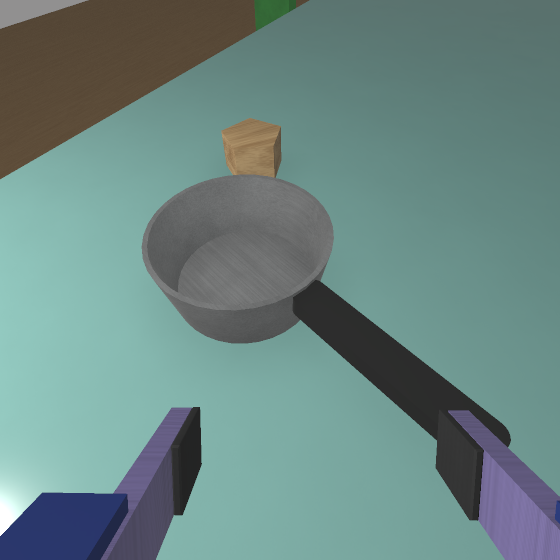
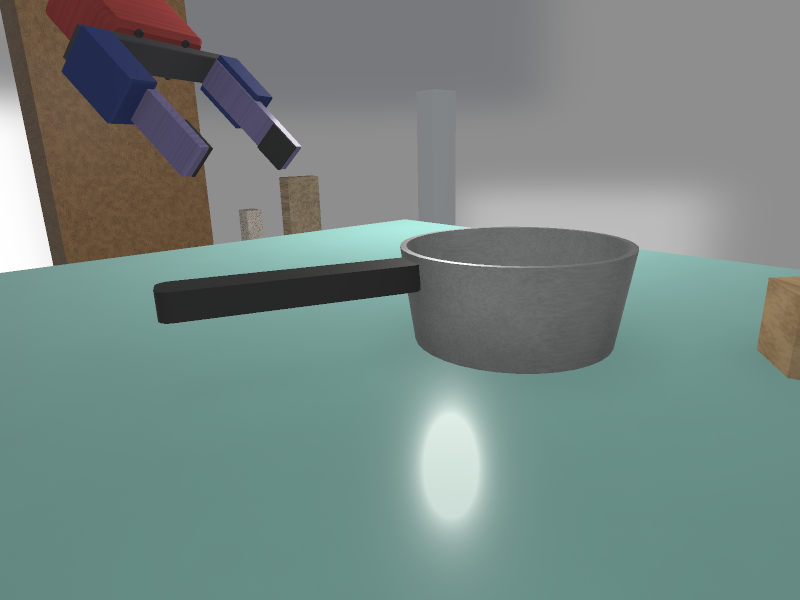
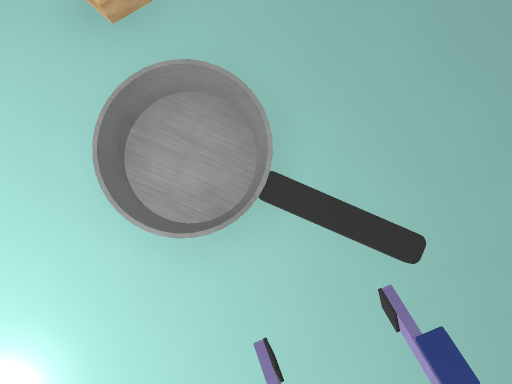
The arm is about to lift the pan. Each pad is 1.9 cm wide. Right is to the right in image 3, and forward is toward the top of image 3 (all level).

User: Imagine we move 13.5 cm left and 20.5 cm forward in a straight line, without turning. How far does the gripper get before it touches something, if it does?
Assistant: All the way
